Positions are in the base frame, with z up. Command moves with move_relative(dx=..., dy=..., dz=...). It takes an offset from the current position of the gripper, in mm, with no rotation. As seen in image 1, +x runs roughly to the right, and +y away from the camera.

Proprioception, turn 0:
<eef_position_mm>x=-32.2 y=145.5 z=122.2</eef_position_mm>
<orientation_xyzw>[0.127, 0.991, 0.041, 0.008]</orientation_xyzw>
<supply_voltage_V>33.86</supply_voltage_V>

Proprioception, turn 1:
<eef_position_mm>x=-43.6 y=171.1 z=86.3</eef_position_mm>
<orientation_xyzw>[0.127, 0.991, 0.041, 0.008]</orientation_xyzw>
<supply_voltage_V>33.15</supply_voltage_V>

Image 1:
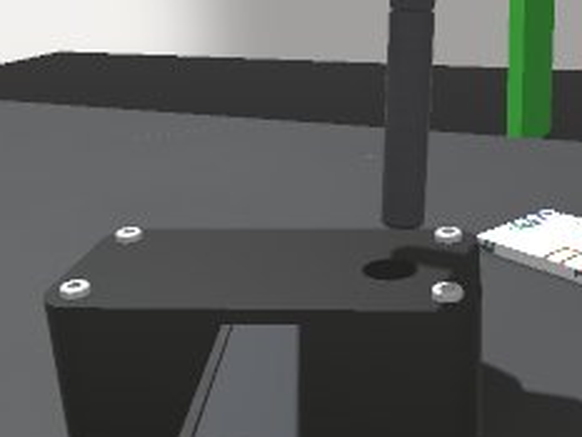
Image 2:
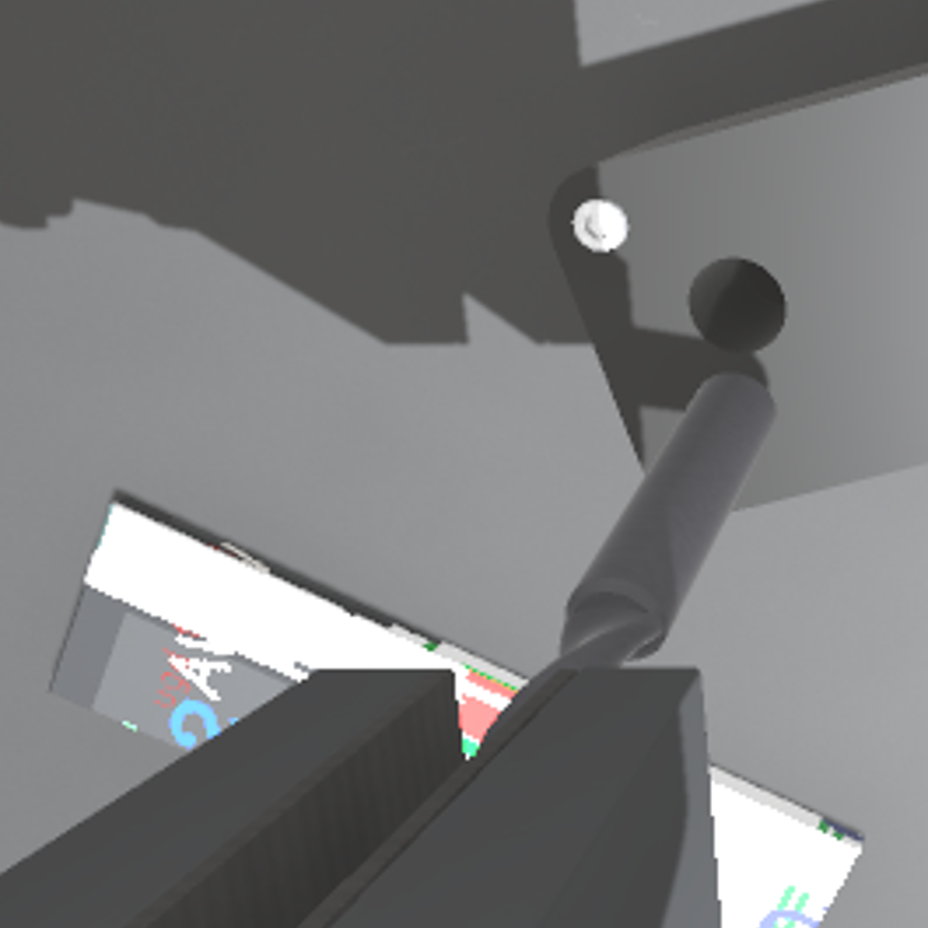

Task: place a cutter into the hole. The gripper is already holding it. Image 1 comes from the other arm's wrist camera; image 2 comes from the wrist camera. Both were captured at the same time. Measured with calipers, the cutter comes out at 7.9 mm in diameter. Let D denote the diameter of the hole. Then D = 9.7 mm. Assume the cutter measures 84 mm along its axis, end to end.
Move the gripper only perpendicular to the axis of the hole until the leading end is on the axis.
move_relative(dx=-1.8, dy=-8.7, dz=0.0)

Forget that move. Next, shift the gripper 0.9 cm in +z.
move_relative(dx=0.0, dy=0.0, dz=9.0)

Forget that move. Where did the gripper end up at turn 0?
x=-32.2 y=145.5 z=122.2
